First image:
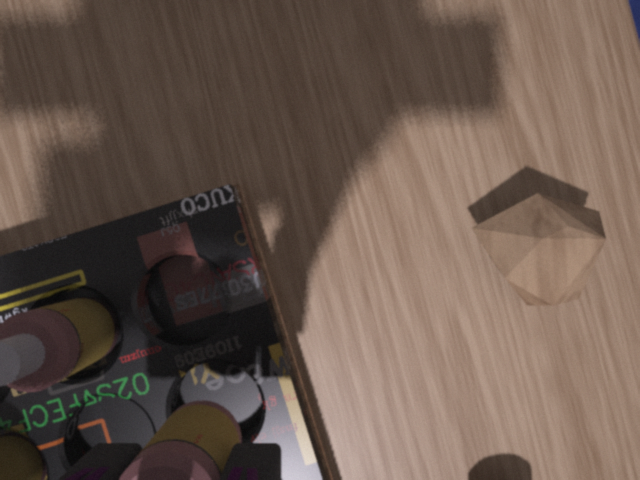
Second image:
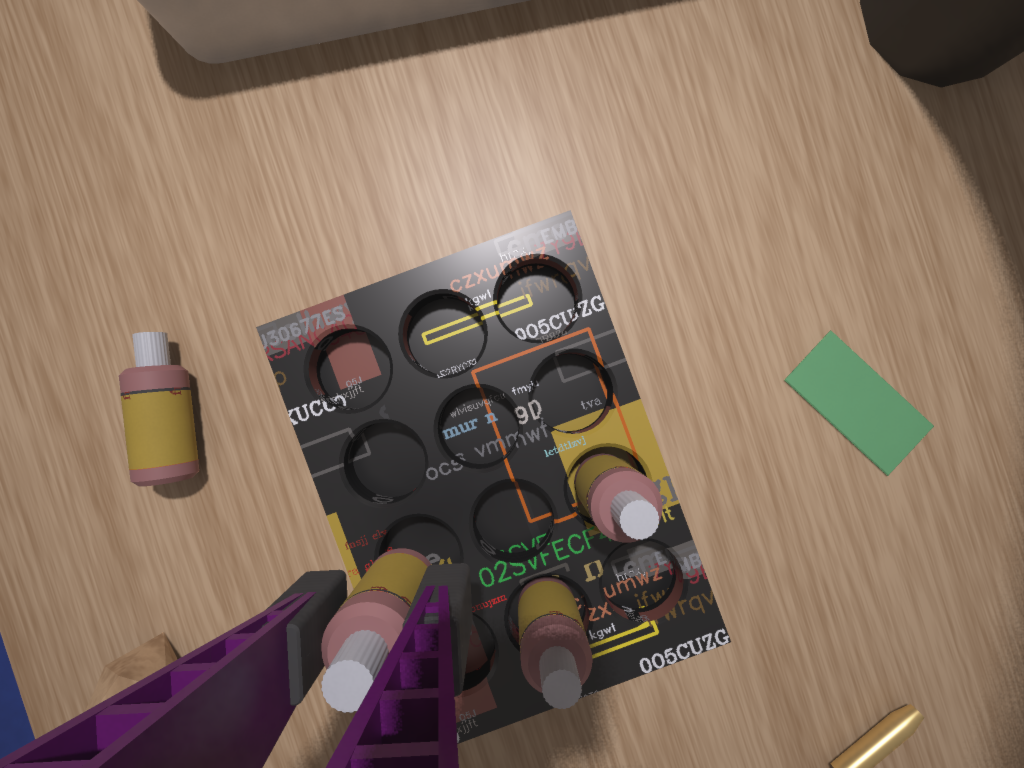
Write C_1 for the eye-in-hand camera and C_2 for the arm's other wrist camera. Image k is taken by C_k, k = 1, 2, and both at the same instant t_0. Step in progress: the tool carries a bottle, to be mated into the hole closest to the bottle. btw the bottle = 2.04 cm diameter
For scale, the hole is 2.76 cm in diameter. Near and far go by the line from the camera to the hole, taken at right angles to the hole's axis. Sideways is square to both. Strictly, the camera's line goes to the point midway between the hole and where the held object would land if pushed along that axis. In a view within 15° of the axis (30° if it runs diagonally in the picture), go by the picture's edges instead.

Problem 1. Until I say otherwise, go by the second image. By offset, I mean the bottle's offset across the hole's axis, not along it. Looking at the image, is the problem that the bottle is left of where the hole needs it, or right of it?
It's left of it.
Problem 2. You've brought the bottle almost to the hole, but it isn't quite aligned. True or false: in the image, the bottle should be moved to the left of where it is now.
False
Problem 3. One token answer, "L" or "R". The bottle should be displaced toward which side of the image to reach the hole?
R
